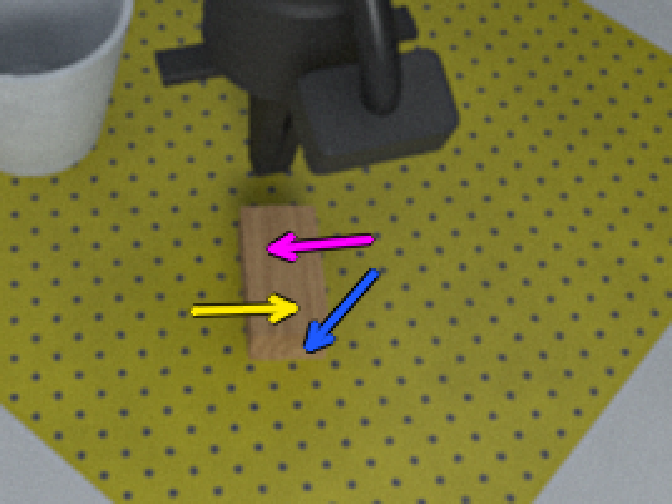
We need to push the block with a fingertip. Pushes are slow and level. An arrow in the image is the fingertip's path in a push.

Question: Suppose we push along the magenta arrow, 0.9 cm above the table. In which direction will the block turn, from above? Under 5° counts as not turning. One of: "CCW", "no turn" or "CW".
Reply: CCW
